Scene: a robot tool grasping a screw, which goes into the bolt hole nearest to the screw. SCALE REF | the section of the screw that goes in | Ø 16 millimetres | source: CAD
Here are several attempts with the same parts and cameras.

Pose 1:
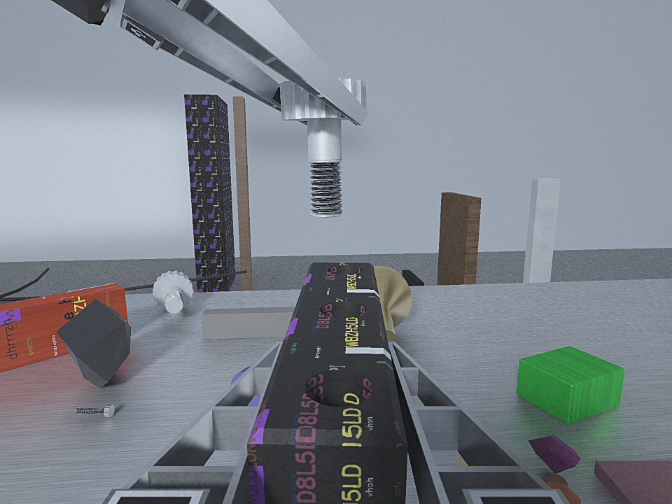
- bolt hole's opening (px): (345, 269)
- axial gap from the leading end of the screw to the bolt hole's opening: 0.0241 m

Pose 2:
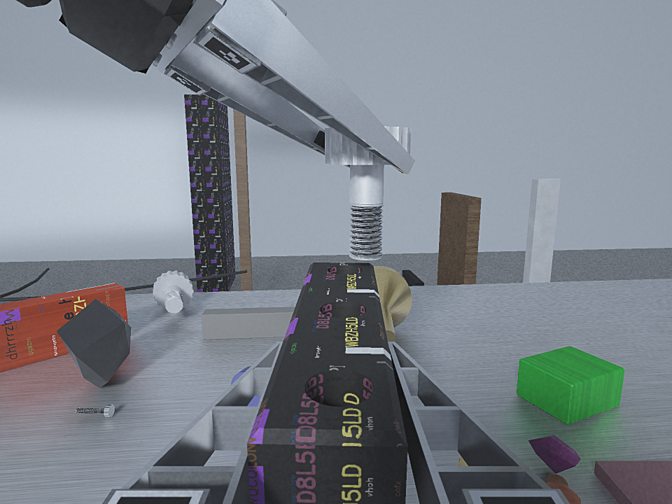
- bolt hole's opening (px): (345, 269)
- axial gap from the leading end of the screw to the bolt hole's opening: 0.0045 m

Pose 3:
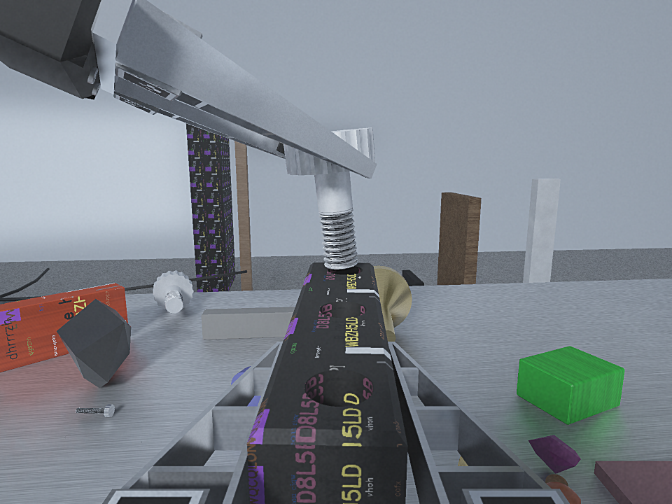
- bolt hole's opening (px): (345, 269)
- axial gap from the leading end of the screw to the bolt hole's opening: 0.0029 m

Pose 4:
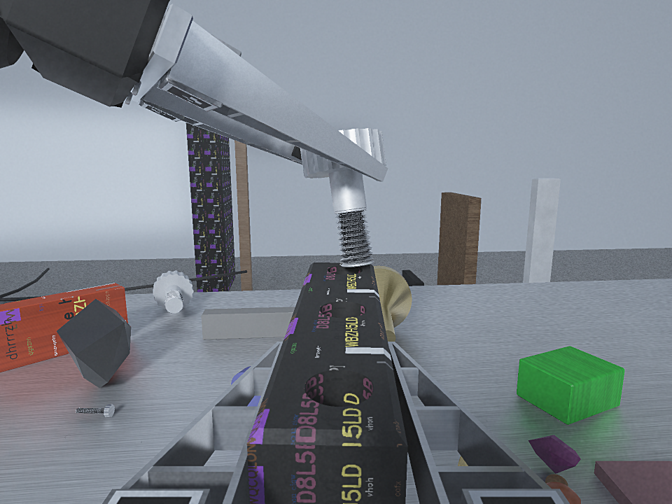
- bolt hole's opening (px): (345, 269)
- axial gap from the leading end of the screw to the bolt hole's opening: 0.0016 m
